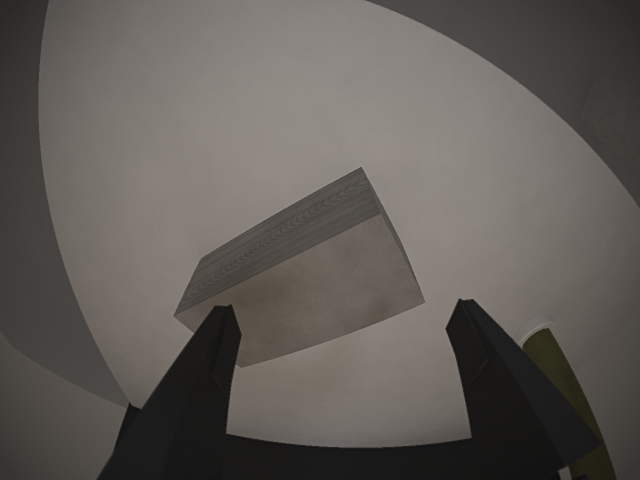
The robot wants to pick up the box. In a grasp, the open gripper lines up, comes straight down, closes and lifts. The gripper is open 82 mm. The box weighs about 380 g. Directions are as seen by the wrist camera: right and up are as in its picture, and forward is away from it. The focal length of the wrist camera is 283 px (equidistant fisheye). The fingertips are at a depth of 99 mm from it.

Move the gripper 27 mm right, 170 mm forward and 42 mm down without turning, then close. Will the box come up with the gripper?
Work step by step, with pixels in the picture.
Open fingertips: (316, 313) and (398, 310)
Their height above the table: 47 mm
Way in: a finger hits the box at (315, 345).
Answer: No
